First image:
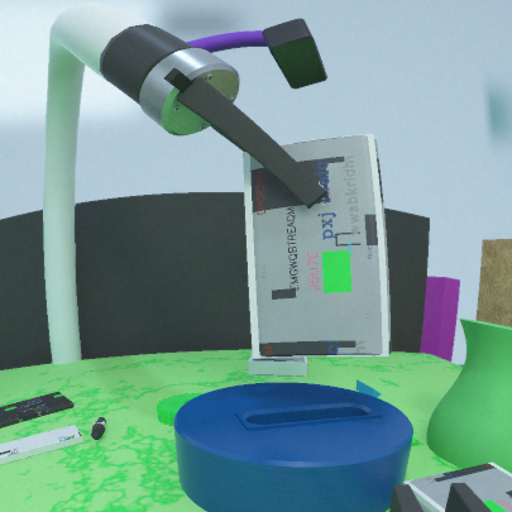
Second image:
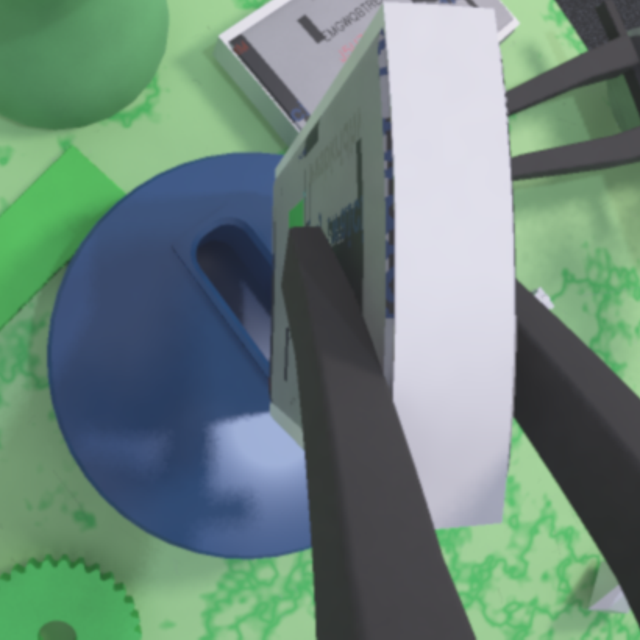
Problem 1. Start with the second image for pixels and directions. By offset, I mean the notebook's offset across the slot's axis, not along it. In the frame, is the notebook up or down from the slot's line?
It's up from the line in the frame.

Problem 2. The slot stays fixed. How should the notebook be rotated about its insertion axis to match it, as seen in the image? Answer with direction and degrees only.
counterclockwise 38 degrees

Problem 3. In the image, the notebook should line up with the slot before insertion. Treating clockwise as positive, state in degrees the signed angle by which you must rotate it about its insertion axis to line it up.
-38°

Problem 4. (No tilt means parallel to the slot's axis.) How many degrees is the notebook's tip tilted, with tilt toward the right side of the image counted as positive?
6°

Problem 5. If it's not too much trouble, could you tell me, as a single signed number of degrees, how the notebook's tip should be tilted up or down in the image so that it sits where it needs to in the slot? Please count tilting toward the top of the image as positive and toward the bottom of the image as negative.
-6°

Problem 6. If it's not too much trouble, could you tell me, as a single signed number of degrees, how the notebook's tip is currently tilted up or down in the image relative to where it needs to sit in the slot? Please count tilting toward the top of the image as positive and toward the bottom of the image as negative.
+6°

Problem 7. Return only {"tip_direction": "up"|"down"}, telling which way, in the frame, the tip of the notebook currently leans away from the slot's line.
{"tip_direction": "up"}

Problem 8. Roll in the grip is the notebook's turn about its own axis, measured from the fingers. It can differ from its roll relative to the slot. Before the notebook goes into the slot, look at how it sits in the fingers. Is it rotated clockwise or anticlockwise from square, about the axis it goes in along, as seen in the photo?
It's rotated clockwise from square.
